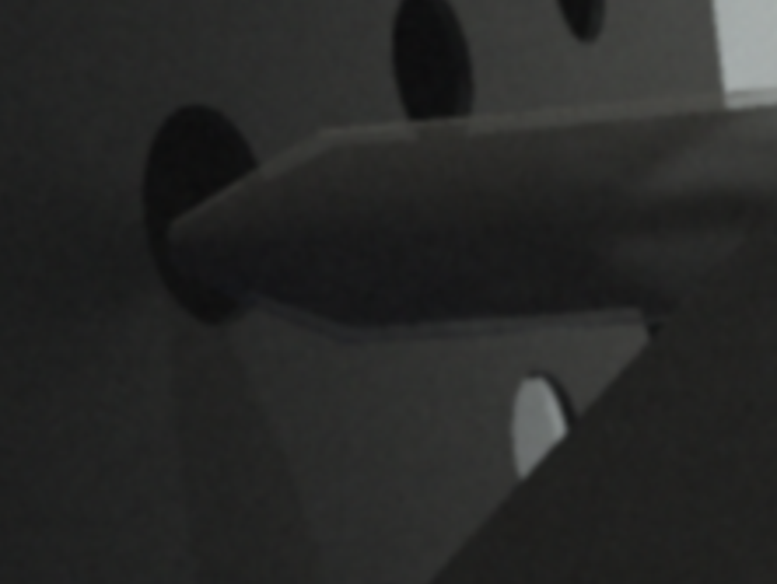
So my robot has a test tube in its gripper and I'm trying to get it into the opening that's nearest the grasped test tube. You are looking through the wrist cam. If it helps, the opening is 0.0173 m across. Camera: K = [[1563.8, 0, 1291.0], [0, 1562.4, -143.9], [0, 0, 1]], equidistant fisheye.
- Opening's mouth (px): (210,215)
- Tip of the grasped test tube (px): (179,247)
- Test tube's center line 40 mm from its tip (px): (671,209)
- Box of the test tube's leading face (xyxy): [167, 221, 191, 273]
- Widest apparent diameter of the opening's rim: 224 px
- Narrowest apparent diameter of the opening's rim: 126 px
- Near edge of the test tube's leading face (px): (167,248)
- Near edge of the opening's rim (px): (143,220)
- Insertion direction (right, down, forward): [-0.98, 0.16, -0.06]
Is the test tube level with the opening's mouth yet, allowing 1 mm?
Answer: Yes
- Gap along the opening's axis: 0.0005 m
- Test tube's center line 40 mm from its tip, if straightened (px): (642,195)
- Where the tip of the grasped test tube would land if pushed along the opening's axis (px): (175,247)
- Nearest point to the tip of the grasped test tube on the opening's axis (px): (214,214)
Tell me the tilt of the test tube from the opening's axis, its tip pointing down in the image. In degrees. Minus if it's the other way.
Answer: -1.8
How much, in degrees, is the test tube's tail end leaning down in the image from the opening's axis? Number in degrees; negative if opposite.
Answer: 1.8
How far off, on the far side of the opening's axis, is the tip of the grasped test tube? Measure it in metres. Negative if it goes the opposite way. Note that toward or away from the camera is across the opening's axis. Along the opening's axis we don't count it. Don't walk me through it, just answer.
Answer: -0.0052
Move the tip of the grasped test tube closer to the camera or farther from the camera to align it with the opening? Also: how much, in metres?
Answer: Farther, 0.0052 m
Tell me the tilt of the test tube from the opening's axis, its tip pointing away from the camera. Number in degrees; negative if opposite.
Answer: -9.0
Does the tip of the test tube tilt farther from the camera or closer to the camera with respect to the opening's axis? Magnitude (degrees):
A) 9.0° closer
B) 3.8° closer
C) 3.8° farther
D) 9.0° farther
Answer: A
